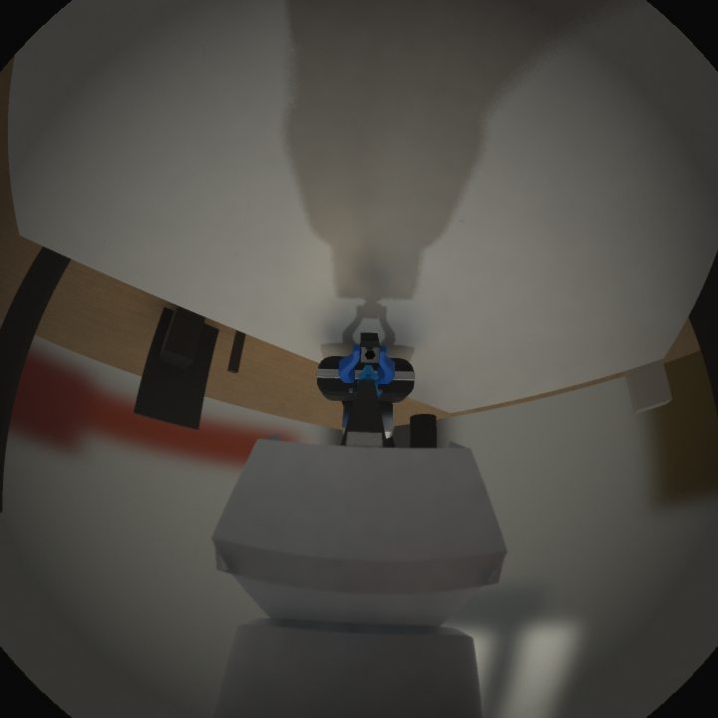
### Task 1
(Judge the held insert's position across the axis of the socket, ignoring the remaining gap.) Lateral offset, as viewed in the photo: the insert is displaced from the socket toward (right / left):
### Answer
Left
